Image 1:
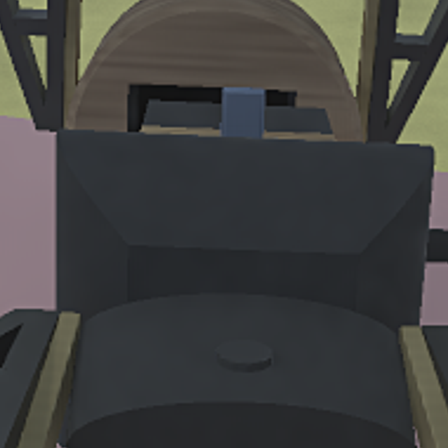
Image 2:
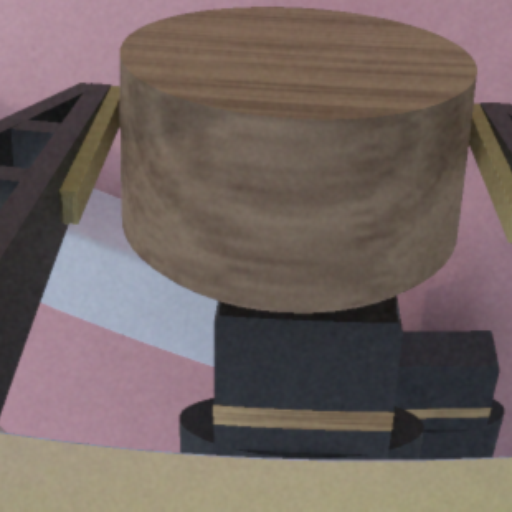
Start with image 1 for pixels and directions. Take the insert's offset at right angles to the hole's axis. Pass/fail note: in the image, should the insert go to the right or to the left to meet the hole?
To the left

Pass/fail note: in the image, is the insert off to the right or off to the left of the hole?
Off to the right

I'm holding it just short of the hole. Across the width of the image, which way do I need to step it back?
To the left.
